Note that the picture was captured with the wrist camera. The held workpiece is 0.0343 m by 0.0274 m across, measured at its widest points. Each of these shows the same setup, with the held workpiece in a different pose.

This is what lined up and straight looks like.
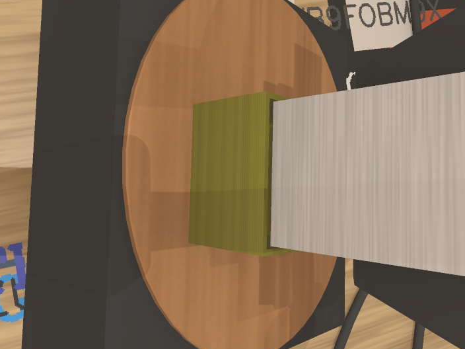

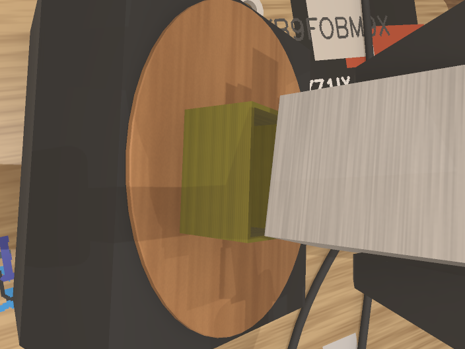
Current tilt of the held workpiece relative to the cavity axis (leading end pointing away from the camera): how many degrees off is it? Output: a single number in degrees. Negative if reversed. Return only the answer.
+5.8
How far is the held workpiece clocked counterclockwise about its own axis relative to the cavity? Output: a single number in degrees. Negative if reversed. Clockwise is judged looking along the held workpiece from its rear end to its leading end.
-9.2
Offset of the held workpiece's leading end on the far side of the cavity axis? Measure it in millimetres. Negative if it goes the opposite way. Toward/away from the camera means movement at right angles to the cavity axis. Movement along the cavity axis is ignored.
-12
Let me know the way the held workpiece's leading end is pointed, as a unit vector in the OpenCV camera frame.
[-0.65, 0.02, 0.76]

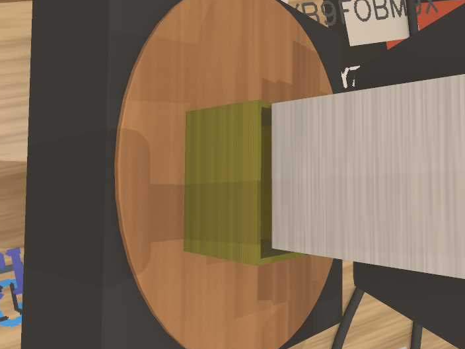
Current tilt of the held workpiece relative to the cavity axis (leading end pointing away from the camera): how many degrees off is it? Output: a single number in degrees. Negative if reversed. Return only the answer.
0.0
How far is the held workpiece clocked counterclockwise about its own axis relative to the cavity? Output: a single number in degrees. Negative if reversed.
+0.6
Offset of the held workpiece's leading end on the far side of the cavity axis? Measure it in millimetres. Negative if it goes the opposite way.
+1
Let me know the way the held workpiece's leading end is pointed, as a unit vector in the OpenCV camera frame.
[-0.65, 0.02, 0.76]
